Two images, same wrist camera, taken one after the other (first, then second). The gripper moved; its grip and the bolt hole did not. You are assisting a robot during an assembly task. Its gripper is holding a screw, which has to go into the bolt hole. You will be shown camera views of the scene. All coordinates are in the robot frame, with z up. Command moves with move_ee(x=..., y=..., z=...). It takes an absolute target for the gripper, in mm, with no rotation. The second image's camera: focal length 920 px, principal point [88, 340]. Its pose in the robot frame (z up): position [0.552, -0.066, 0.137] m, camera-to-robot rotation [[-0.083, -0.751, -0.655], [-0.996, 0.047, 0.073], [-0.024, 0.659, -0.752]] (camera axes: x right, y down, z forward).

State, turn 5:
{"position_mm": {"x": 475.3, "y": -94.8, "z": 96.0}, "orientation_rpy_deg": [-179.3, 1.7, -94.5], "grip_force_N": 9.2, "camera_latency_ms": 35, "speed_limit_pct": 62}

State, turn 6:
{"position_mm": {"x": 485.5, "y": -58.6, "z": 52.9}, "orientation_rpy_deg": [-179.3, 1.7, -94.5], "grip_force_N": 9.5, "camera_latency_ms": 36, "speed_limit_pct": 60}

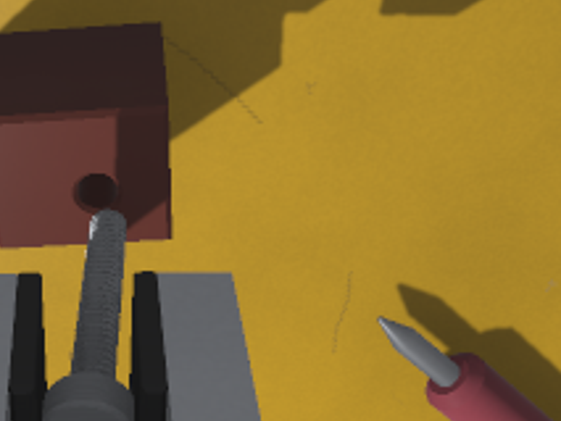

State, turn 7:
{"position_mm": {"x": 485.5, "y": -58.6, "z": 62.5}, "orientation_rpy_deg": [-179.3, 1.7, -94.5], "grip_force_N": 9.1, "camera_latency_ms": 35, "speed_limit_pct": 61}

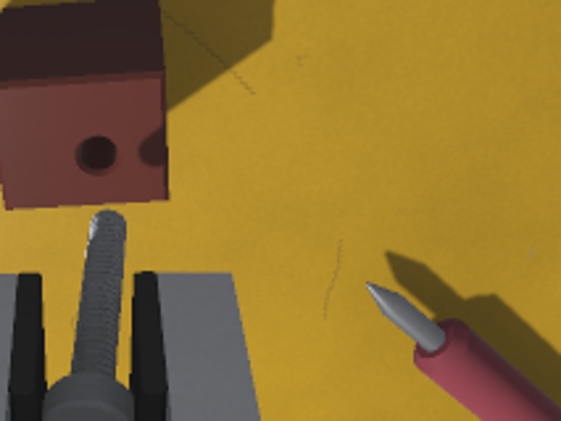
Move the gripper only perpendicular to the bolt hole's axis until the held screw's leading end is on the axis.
move_ee(x=490.2, y=-57.5, z=62.5)

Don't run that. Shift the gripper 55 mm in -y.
move_ee(x=485.5, y=-113.6, z=62.5)

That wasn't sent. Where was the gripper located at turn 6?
{"x": 485.5, "y": -58.6, "z": 52.9}

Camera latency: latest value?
35 ms
